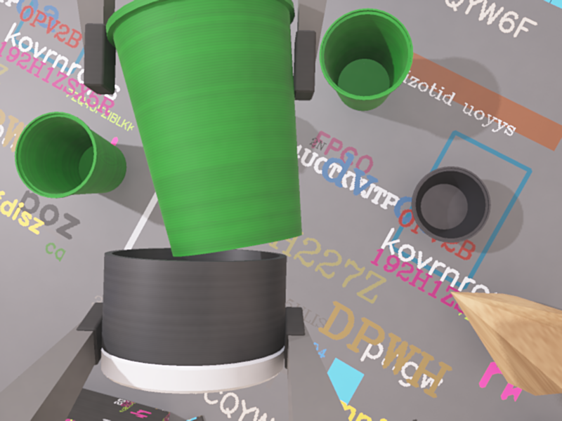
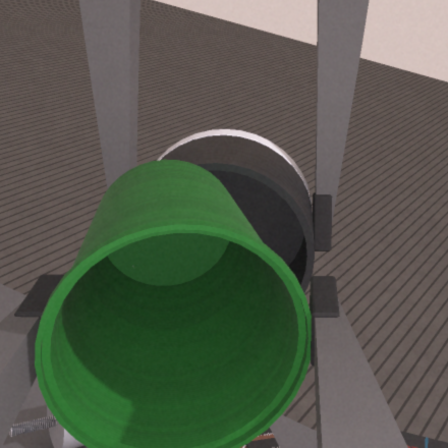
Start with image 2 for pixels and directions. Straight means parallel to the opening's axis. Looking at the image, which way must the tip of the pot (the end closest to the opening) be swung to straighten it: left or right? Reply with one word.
right
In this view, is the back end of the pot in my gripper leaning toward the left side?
No
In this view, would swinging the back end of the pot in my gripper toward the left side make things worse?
No
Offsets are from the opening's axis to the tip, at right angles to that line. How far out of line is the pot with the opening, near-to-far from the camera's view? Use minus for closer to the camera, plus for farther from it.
-6 mm
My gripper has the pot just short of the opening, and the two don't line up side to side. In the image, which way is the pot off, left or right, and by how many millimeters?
Left, 15 mm
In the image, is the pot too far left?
Yes
